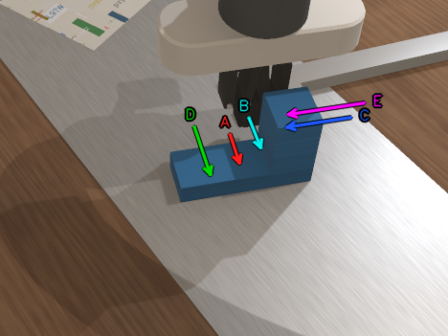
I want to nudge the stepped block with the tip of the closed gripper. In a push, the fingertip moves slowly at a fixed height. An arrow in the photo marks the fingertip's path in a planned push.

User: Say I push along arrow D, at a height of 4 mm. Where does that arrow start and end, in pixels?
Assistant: From [194, 126] to [210, 174]

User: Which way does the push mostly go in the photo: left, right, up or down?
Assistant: down

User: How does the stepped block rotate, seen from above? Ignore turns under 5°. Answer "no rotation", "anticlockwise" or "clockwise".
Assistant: anticlockwise
